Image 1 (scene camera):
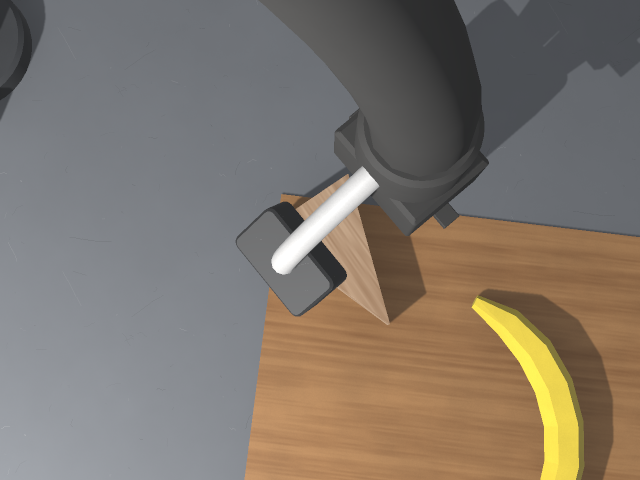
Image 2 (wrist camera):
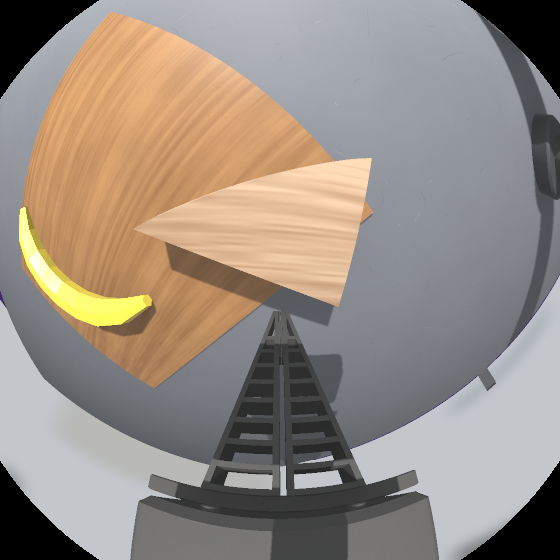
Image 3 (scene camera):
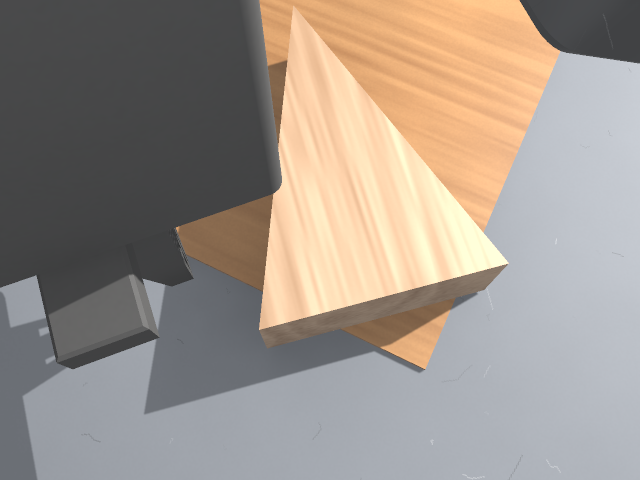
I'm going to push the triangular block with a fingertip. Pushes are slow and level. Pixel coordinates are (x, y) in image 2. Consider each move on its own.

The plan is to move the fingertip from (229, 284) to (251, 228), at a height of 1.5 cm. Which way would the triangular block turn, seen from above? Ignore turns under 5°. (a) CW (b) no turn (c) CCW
a

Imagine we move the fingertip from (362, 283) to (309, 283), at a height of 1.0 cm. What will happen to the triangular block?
It slides, and turns clockwise by about 20° (seen from above).

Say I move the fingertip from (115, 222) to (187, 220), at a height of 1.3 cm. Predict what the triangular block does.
It slides along with almost no turn.

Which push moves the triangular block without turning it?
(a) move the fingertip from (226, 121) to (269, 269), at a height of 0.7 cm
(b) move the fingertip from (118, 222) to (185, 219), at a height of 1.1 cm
(b)

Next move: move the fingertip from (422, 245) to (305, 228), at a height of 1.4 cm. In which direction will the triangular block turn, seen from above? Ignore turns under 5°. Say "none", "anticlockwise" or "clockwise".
none
